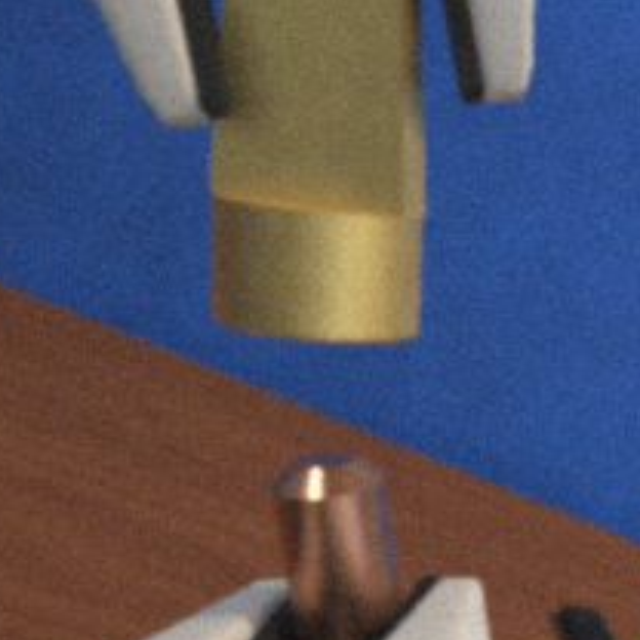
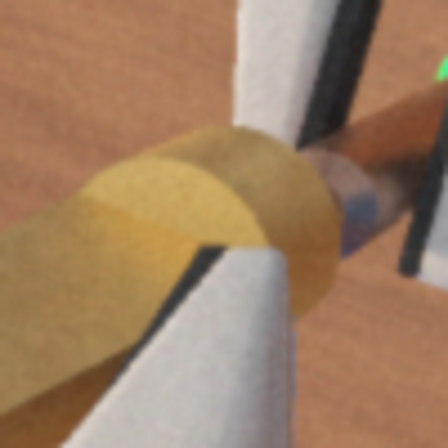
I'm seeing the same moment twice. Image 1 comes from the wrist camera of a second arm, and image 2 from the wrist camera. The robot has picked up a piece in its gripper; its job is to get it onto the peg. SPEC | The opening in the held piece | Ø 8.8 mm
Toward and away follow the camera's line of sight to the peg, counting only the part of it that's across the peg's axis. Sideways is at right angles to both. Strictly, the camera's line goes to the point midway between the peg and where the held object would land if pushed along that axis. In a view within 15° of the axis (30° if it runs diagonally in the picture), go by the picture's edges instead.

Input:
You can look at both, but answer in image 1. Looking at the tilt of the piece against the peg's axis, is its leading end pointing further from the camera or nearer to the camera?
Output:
Nearer
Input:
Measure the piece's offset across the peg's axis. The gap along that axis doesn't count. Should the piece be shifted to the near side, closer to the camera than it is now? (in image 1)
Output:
No
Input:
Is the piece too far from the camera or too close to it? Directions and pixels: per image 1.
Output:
Too close to the camera, by 1.1 mm.
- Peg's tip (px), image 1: [323, 460]
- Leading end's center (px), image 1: [317, 328]
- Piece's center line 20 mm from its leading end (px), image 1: [323, 62]
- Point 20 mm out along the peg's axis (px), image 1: [282, 209]
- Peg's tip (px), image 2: [312, 211]
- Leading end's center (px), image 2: [242, 227]
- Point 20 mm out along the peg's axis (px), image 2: [212, 271]
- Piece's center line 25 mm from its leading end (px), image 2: [26, 342]
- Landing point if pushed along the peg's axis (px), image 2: [295, 197]
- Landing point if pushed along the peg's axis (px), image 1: [339, 462]
